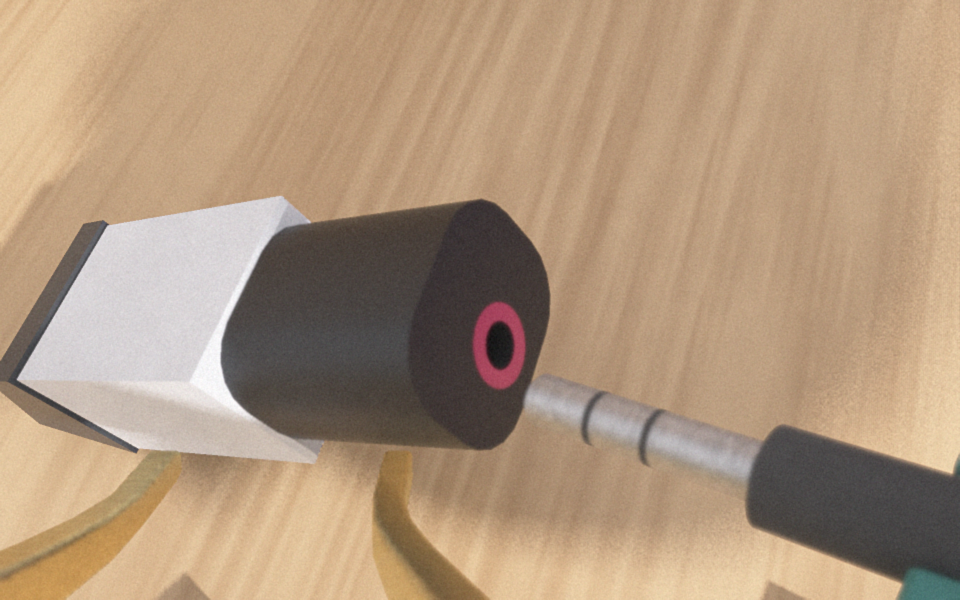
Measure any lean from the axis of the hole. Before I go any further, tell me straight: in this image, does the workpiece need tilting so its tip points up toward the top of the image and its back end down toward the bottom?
No

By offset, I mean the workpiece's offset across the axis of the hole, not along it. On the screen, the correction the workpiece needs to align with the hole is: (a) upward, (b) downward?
(a) upward

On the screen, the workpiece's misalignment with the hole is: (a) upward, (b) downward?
(b) downward

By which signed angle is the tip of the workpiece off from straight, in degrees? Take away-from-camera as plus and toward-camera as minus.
+2°

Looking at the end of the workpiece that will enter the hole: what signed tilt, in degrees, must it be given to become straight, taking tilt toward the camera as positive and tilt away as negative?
2°

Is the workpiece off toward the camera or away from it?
toward
